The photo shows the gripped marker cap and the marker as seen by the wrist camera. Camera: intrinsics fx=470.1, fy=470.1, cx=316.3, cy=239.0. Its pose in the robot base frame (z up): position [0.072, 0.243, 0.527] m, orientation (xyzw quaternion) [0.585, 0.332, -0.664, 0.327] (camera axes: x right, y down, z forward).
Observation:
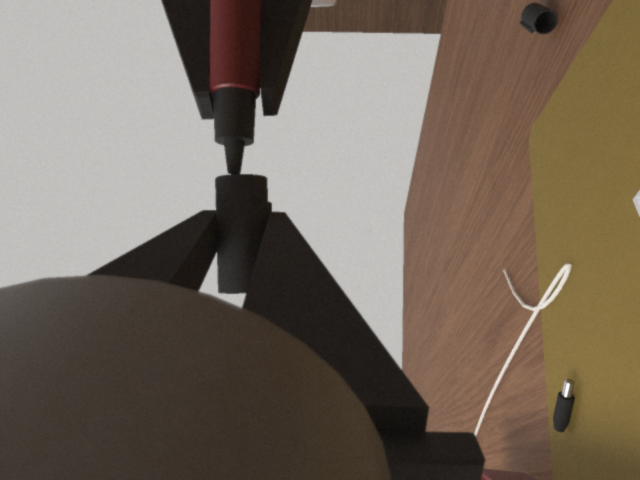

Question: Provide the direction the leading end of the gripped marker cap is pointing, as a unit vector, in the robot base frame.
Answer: [-0.83, 0.55, 0.09]
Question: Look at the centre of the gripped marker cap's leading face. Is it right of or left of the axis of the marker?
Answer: Right
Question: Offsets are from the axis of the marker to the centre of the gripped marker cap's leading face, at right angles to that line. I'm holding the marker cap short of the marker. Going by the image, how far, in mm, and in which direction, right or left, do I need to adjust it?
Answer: 2.4 mm, left
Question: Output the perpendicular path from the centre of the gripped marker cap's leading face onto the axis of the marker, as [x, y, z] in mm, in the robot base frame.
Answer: [-0.1, -0.5, 2.6]
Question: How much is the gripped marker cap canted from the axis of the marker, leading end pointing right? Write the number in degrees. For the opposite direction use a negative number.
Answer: -2.0
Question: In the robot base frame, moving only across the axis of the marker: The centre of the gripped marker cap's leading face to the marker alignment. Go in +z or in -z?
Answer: +z
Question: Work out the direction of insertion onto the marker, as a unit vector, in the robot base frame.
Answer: [-0.86, 0.51, 0.07]
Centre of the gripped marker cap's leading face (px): (241, 177)
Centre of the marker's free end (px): (234, 172)
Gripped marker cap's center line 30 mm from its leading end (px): (243, 268)
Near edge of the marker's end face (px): (234, 171)
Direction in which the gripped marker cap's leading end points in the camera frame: [-0.03, -1.00, 0.02]
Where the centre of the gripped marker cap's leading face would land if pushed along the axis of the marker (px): (241, 172)
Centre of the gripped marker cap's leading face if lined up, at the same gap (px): (234, 178)
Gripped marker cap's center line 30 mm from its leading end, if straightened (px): (240, 268)
